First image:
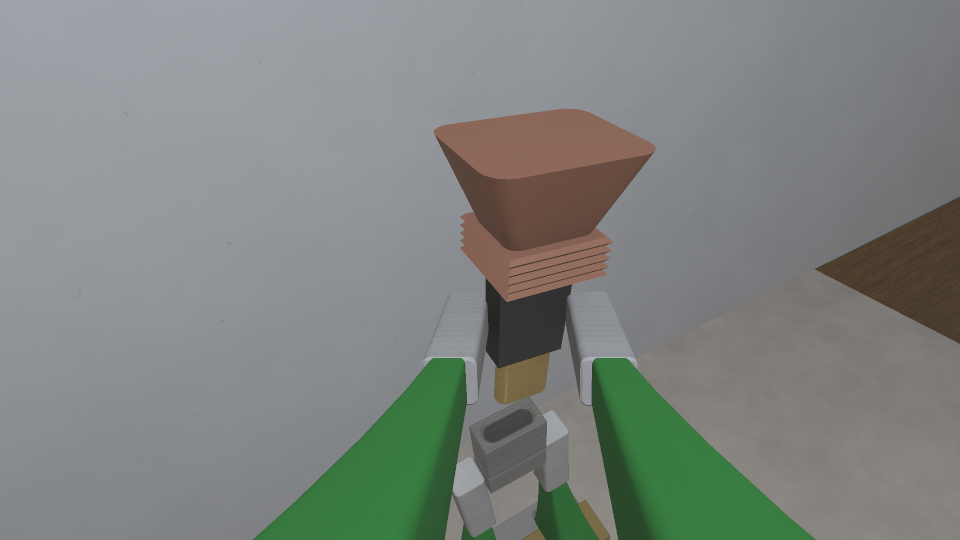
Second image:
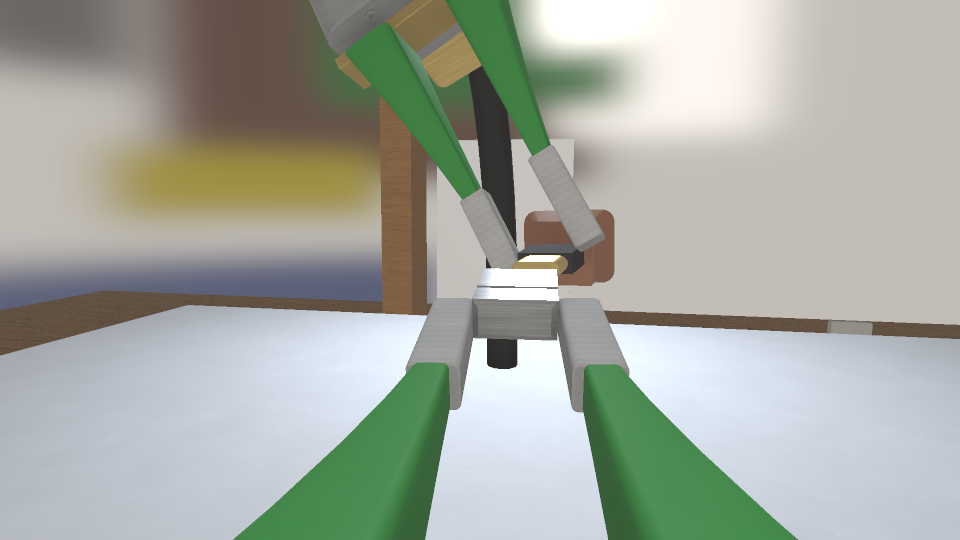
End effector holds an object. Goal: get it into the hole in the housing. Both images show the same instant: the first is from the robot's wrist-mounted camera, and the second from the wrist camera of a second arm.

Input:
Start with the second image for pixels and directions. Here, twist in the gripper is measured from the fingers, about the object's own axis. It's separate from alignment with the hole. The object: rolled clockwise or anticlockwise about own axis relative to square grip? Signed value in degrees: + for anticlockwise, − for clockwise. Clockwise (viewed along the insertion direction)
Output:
29
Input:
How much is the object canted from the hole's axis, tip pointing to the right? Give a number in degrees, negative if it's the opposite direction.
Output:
-11
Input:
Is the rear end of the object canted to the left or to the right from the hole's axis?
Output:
right
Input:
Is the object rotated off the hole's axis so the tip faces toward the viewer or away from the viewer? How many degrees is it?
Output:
toward, 7°
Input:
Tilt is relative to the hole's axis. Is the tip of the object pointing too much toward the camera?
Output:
Yes
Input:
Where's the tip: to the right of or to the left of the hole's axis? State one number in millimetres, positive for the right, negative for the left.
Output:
4.2
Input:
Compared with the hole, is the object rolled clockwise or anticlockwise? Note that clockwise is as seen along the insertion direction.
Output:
clockwise
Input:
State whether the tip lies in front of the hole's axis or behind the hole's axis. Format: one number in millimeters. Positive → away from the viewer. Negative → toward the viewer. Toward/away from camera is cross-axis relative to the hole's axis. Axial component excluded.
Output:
-1.2
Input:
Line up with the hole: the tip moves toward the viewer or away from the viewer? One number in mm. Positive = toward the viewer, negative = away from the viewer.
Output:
-1.2
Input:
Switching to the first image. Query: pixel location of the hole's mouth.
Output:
(507, 423)
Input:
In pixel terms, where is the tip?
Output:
(519, 392)
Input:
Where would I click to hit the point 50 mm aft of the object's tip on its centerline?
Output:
(532, 246)
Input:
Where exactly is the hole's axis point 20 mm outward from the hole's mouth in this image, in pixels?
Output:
(505, 387)
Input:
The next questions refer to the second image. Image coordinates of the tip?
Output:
(535, 269)
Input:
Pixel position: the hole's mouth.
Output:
(520, 285)
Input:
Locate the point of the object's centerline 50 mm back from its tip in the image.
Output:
(559, 253)
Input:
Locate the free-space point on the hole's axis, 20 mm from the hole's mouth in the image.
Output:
(523, 267)
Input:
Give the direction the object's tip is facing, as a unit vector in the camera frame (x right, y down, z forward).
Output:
[-0.31, 0.15, -0.94]
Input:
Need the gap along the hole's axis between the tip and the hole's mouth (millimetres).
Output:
15.3 mm
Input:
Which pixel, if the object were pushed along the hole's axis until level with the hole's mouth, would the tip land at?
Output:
(534, 283)
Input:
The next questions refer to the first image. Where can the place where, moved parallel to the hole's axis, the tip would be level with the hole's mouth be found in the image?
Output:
(520, 419)
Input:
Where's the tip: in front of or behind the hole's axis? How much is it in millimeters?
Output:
behind, 1.4 mm
